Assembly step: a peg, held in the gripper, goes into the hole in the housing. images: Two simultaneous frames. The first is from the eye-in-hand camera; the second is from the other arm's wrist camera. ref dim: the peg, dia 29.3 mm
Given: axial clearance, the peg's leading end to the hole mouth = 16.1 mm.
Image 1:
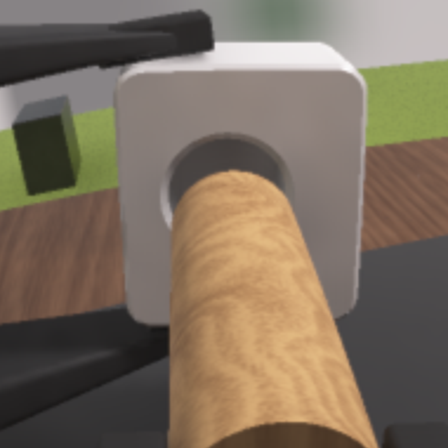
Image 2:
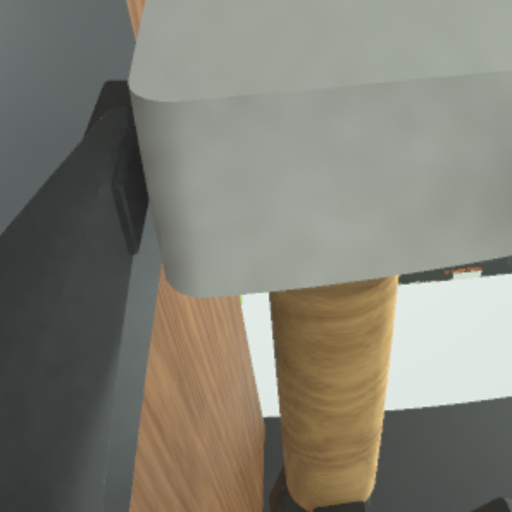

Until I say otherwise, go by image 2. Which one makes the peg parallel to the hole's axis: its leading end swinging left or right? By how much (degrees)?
0°
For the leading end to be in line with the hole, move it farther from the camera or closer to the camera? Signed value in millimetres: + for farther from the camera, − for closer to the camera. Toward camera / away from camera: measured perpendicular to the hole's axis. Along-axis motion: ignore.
0.3
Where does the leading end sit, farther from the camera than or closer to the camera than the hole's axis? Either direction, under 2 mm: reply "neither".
neither
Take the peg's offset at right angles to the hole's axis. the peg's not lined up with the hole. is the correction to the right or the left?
to the right
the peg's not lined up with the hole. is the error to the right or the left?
to the left
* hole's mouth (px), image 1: [227, 197]
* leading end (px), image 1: [233, 230]
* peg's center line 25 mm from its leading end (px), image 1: [240, 271]
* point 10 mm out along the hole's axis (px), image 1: [230, 210]
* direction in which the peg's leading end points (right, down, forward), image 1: [-0.01, -0.54, 0.84]
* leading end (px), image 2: [332, 248]
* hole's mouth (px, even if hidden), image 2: [348, 188]
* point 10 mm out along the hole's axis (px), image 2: [347, 226]
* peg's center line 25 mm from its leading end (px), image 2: [332, 323]
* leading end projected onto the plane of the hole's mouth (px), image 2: [333, 189]
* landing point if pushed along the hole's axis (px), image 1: [229, 208]
